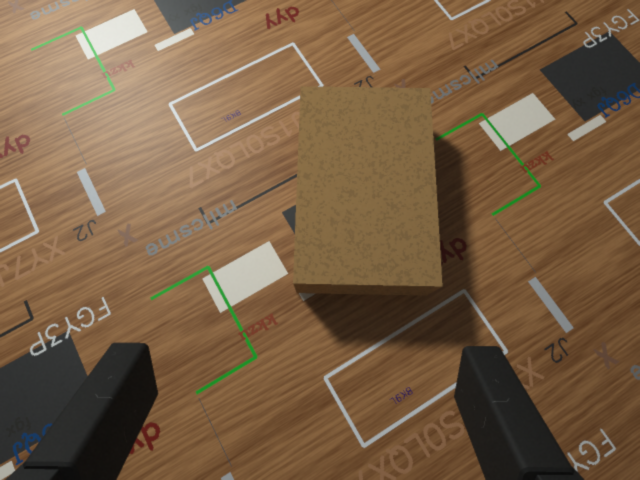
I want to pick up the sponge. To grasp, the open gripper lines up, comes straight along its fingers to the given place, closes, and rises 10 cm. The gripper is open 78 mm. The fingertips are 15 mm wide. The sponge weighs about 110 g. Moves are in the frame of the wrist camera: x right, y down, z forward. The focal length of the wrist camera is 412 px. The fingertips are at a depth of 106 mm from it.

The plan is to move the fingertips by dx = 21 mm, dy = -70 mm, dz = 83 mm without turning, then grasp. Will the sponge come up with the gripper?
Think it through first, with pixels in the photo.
Open fingertips: (273, 160) and (443, 161)
Their height above the table: 14 mm
Way in: clear.
The fingers overlap it by 21 mm from their tips.
Width at the pads: 58 mm
Once gripped, the pads press on it head-on.
Weight: about 110 g
Center of mass: (363, 190)
The pads can hold that.
Answer: Yes
